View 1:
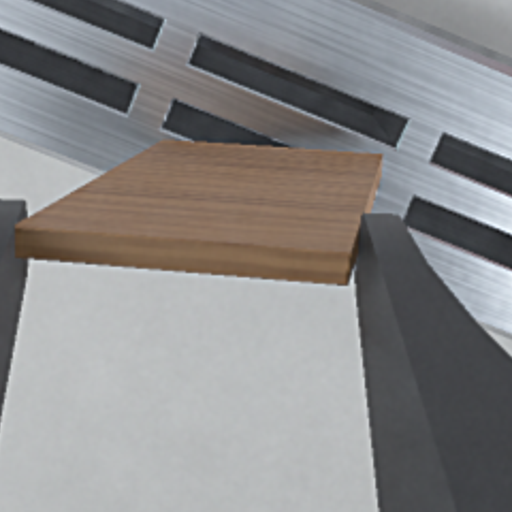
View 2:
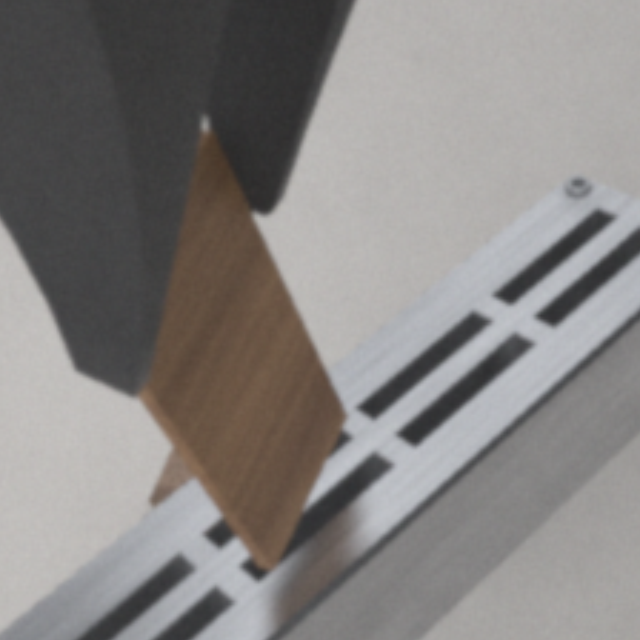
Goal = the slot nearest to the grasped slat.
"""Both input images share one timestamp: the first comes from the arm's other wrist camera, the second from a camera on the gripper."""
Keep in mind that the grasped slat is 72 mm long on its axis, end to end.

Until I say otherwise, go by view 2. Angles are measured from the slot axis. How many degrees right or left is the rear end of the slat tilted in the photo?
9° left.
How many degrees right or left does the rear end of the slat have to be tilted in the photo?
9° right.
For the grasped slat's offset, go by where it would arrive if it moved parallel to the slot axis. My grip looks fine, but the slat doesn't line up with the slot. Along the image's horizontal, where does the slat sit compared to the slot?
To the left of it.
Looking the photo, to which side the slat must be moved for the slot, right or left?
Right
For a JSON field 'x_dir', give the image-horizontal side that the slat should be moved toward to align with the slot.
right
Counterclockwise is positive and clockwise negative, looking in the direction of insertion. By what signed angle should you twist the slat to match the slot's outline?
-20°
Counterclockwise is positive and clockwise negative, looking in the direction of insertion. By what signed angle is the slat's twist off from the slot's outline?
+20°
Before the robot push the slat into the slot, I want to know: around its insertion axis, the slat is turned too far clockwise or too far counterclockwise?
Too far counterclockwise
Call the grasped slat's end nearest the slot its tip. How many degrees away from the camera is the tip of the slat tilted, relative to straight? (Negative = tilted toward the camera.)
6°
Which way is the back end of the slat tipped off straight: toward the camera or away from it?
The back end is tipped toward the camera.
